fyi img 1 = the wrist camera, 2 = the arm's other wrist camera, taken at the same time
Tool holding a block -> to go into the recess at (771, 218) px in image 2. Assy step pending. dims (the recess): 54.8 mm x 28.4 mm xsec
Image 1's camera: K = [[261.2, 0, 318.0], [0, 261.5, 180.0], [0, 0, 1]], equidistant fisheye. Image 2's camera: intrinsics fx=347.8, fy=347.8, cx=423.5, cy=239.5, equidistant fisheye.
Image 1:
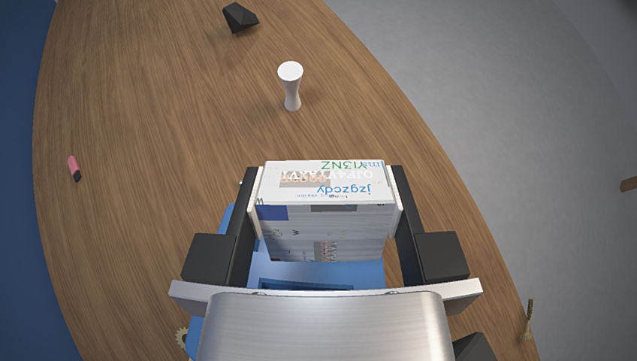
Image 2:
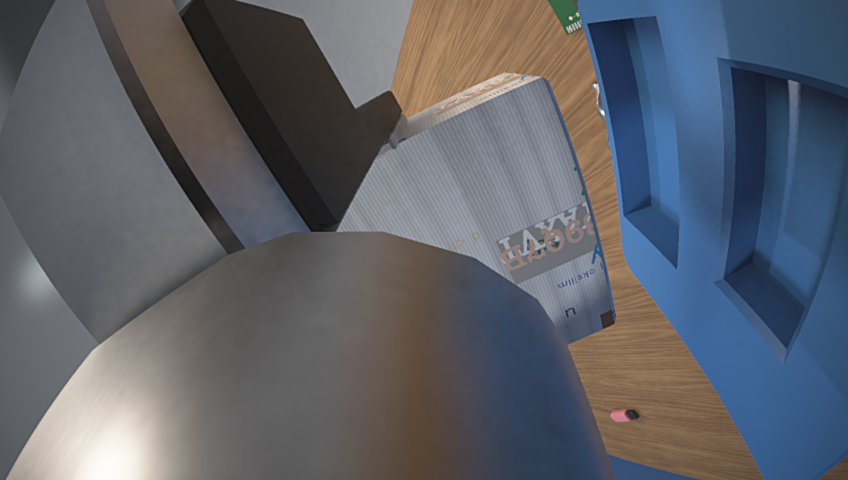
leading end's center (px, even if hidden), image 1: (325, 240)
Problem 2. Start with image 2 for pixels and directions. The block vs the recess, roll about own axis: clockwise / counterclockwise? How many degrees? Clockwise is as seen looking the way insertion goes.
counterclockwise, 1 degree
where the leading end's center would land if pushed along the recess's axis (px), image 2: (706, 148)
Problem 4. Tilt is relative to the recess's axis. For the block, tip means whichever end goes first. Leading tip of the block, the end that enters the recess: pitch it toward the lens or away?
Away
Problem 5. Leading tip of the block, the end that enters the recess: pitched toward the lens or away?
Toward the lens
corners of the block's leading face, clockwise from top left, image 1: (278, 222), (371, 221), (377, 259), (273, 260)
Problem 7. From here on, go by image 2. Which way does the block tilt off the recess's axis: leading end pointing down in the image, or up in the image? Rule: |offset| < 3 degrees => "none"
up
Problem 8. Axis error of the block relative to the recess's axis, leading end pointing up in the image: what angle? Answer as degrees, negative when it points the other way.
+5
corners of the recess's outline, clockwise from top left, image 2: (724, 68), (843, 100), (781, 353), (718, 281)
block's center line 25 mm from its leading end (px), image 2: (462, 243)
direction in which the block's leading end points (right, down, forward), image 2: [0.89, -0.40, -0.23]
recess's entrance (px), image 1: (304, 306)
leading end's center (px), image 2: (571, 194)
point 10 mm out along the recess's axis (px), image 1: (305, 300)
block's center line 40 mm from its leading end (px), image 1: (324, 182)
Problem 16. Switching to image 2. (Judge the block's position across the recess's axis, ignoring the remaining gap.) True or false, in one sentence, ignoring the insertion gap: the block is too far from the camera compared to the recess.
True, it is too far from the camera.
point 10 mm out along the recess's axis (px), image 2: (741, 233)
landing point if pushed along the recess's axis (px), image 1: (318, 274)
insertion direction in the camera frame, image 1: [-0.08, 0.74, 0.67]
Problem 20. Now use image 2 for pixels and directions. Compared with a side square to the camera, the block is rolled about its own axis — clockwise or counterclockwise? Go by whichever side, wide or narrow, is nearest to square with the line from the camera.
clockwise
